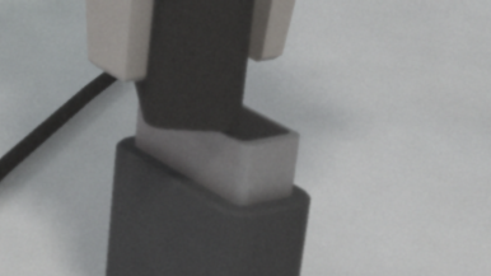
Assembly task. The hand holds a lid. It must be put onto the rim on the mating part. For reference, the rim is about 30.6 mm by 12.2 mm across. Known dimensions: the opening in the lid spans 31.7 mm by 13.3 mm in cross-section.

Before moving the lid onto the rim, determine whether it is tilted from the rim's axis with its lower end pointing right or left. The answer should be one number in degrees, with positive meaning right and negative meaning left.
0
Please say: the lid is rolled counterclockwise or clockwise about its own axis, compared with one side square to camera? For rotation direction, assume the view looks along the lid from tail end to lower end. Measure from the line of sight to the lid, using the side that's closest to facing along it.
Counterclockwise
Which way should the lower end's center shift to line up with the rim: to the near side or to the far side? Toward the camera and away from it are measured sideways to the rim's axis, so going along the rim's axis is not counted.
Near side
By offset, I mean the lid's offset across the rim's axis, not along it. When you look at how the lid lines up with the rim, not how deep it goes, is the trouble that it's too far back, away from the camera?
Yes
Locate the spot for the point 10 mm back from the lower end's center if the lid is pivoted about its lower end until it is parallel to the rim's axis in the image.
(188, 37)
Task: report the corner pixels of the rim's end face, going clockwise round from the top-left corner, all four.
(135, 86), (191, 77), (304, 135), (246, 147)
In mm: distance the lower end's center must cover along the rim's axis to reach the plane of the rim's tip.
1.7 mm
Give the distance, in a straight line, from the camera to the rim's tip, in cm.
27.6 cm
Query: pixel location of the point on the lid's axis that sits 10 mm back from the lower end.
(188, 37)
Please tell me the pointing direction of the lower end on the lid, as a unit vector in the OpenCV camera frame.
[-0.08, 0.89, 0.46]
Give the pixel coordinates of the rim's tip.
(217, 110)
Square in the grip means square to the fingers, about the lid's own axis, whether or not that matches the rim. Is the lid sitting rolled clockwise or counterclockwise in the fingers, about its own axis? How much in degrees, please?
31 degrees clockwise
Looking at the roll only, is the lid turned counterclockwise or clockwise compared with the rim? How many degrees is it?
31 degrees clockwise
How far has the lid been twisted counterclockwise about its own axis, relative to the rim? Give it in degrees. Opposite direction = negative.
-31
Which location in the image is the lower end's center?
(182, 95)
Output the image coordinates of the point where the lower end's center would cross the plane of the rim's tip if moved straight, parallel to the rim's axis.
(181, 104)
